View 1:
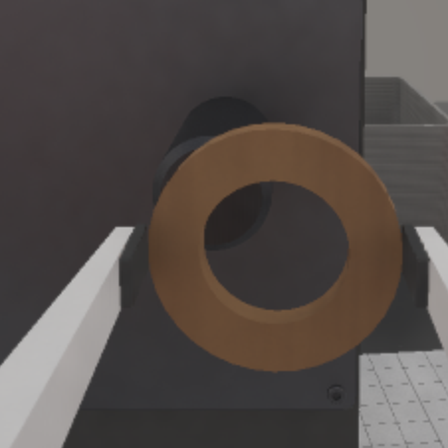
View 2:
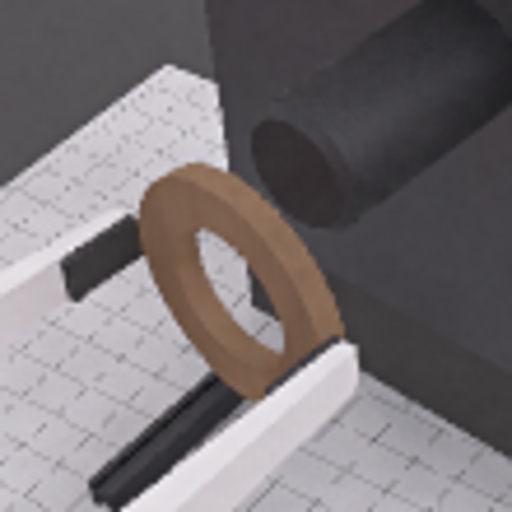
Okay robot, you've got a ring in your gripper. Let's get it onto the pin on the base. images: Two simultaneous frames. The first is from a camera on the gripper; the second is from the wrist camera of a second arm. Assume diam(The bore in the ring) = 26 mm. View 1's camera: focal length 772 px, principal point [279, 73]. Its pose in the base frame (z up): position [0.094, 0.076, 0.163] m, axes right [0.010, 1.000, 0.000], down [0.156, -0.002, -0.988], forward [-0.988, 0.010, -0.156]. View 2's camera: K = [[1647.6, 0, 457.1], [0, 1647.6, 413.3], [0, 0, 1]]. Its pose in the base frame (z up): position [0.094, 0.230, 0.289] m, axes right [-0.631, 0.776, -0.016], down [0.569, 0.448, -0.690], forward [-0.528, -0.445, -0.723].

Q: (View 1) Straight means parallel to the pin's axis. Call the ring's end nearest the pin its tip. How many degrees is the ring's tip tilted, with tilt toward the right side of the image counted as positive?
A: 3°
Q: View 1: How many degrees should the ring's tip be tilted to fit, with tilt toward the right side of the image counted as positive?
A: -3°
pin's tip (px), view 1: [211, 196]
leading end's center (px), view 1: [275, 242]
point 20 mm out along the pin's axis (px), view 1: [201, 230]
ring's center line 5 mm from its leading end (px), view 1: [274, 253]
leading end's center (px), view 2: [252, 284]
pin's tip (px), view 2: [295, 174]
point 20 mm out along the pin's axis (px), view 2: [212, 233]
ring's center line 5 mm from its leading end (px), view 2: [229, 299]
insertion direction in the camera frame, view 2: [0.64, -0.56, 0.52]
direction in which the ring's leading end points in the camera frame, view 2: [0.68, -0.54, 0.50]
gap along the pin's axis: 24.6 mm
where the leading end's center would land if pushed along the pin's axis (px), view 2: [354, 208]
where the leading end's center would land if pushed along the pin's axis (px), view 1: [276, 198]
